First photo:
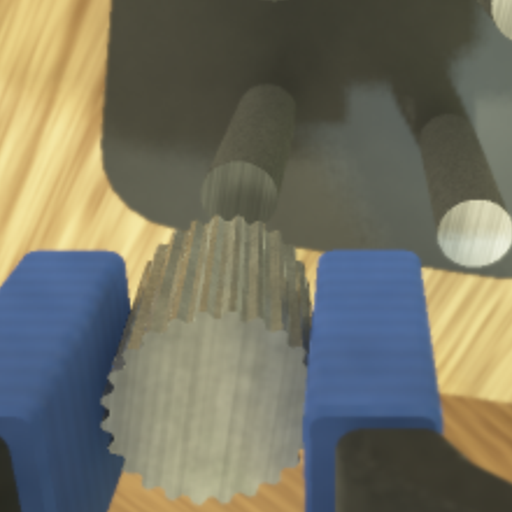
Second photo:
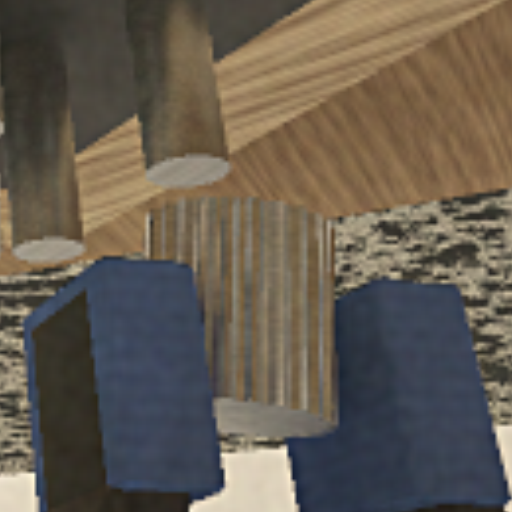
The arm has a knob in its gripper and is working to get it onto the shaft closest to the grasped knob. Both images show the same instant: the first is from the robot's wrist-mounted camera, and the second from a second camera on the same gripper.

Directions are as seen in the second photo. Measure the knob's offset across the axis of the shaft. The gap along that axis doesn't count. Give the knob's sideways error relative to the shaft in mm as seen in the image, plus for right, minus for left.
+4 mm

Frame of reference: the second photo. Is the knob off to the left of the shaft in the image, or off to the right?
It's off to the right.

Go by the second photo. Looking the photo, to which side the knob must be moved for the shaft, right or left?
Left

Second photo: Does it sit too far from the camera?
No.

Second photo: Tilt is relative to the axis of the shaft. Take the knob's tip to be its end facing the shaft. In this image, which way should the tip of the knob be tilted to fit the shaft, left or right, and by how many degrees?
Left, 9 degrees

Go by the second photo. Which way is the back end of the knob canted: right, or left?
It's canted left.
